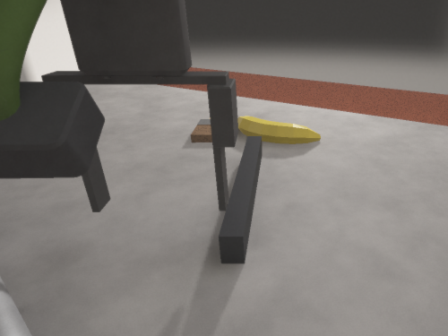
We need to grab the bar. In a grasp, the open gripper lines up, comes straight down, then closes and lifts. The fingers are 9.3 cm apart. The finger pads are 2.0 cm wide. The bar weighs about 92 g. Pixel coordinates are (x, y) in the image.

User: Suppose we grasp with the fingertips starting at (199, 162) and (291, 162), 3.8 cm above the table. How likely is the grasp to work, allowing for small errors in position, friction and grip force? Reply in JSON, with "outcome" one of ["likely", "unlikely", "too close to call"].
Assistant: {"outcome": "unlikely"}
